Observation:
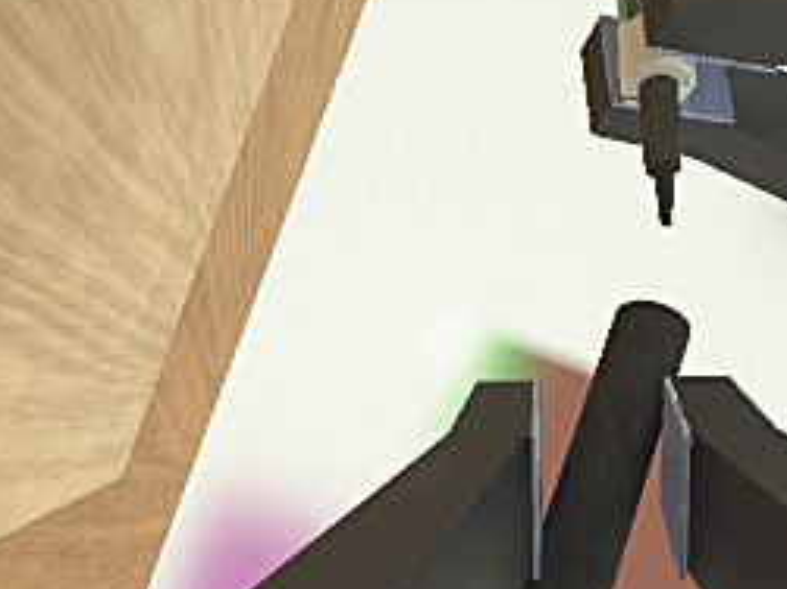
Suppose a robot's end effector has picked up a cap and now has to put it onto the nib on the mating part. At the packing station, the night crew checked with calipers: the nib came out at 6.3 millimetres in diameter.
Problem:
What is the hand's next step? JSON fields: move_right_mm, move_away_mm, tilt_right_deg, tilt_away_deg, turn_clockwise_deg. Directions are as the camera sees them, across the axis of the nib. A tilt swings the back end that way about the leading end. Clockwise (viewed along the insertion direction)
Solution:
{"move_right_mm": 2.6, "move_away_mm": 2.5, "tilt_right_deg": 18, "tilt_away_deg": 6, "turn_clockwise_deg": 0}
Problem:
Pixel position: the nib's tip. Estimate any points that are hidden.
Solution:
(666, 224)
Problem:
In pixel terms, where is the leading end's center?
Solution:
(653, 321)
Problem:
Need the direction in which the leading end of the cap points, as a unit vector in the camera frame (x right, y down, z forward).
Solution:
[0.35, -0.88, 0.34]
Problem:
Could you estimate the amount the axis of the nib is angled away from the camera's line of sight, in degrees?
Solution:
57
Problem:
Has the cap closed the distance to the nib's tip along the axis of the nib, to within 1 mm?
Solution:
No
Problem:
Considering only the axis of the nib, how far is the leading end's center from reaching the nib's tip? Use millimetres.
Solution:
17.3 mm
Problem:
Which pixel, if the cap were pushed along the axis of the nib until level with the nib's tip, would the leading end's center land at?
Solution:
(647, 216)
